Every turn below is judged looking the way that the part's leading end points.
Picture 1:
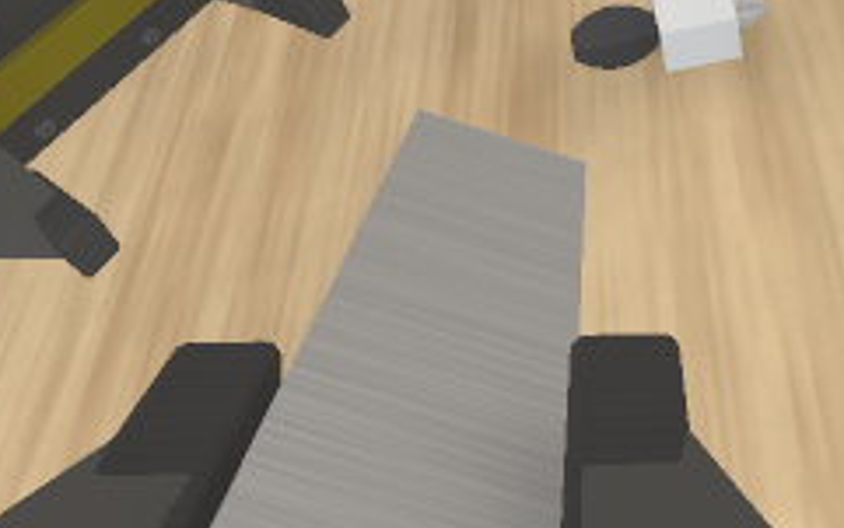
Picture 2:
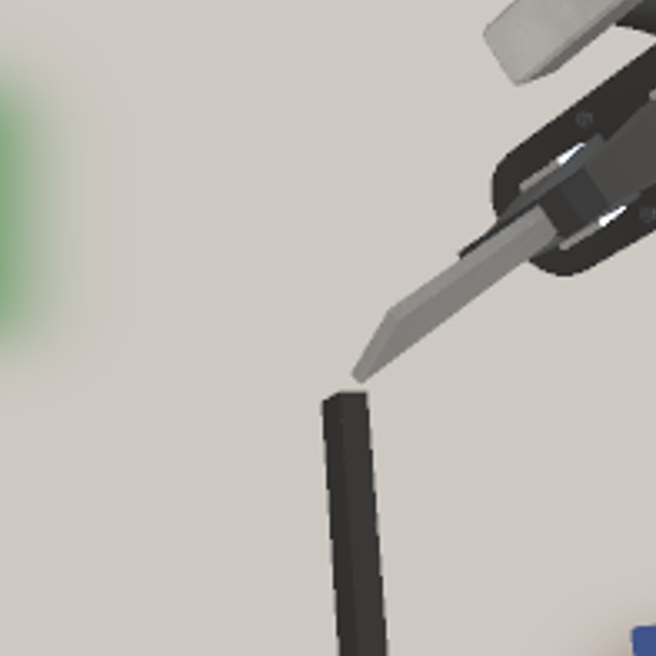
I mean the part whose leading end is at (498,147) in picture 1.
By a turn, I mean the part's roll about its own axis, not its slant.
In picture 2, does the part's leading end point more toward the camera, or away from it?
toward

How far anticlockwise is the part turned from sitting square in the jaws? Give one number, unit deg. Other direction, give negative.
-18

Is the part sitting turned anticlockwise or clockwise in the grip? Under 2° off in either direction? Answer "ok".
clockwise

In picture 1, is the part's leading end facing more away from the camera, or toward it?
away
